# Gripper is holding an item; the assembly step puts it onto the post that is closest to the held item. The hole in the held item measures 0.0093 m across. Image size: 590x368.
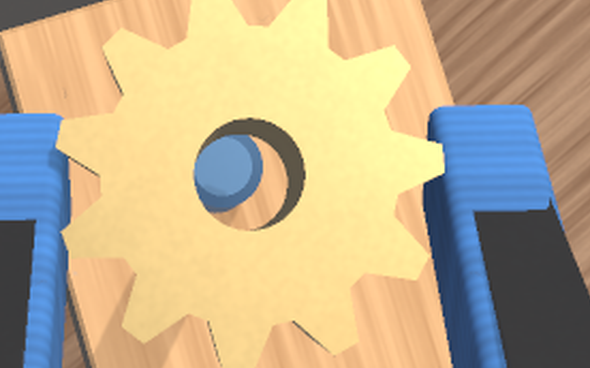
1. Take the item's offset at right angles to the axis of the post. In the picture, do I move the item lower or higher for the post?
Move it higher in the picture.

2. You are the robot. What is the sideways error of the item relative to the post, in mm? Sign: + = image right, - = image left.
+1.1 mm

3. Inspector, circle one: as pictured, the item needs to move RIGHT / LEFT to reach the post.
Left
